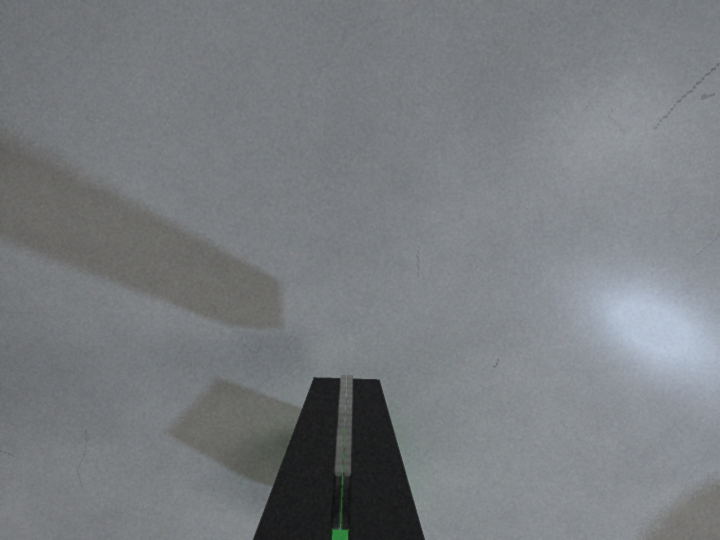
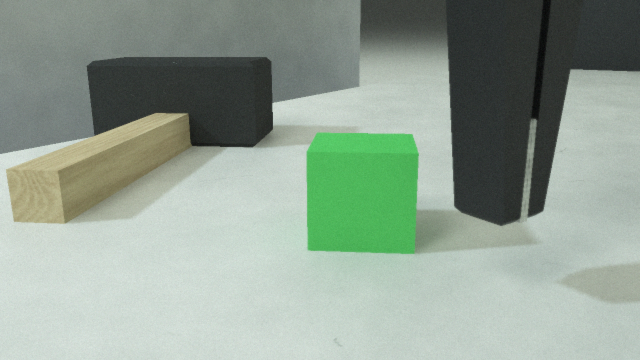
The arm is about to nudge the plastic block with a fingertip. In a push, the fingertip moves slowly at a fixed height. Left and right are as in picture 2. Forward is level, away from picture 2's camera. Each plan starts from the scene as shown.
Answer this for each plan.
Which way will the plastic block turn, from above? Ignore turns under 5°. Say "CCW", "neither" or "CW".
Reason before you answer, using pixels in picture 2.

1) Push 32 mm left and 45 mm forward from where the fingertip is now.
Center of mass: (362, 189)
Path: (497, 214) to (371, 174)
The line of the push goes through the center of mass.
The fingertip meets that side 34° from head-on, so it slides along it, and the force ends up right of the center of mass.
That turns it counterclockwise.
Answer: CCW

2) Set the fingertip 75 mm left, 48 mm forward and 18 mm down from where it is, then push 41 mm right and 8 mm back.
Center of mass: (362, 189)
Path: (254, 218) to (366, 225)
Looking along the push, its line passes 9 mm right of the center of mass.
Pushing on the right turns it counterclockwise.
Answer: CCW

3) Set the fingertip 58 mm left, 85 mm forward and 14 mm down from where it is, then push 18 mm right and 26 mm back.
Center of mass: (362, 189)
Path: (301, 181) to (345, 199)
The line of the push goes through the center of mass.
The fingertip meets that side 40° from head-on, so it slides along it, and the force ends up right of the center of mass.
That turns it counterclockwise.
Answer: CCW

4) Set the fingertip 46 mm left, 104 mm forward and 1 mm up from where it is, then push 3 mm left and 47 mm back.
Center of mass: (362, 189)
Path: (329, 139) to (322, 164)
Looking along the push, its line passes 15 mm right of the center of mass.
Pushing on the right turns it counterclockwise.
Answer: CCW
